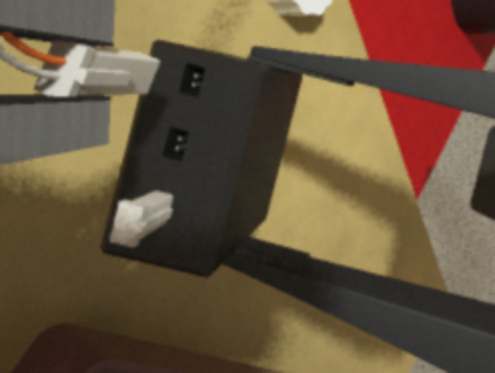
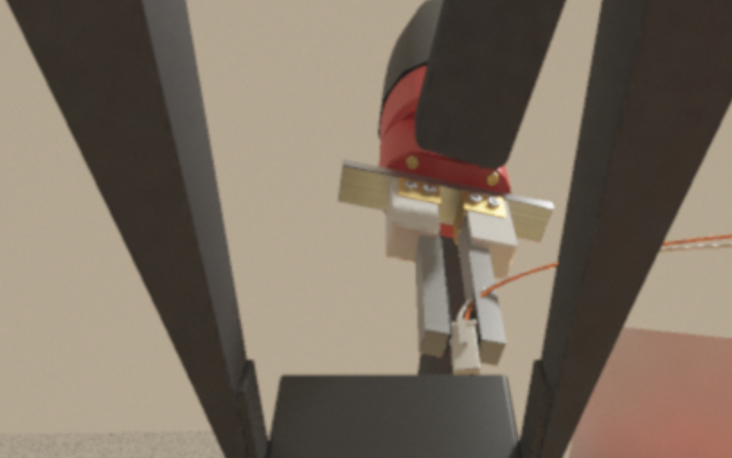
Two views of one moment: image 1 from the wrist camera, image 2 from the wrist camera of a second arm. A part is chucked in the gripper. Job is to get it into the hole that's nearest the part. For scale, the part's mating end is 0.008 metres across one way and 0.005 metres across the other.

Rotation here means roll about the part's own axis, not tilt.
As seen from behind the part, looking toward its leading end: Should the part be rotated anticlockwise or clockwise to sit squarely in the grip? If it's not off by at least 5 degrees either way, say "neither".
anticlockwise

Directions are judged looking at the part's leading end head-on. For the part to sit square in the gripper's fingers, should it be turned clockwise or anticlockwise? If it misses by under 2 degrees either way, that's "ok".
clockwise

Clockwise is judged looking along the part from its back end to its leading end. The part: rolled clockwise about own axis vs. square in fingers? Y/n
yes

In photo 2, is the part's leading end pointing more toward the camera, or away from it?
toward

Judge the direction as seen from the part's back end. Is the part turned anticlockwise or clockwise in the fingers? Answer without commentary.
clockwise
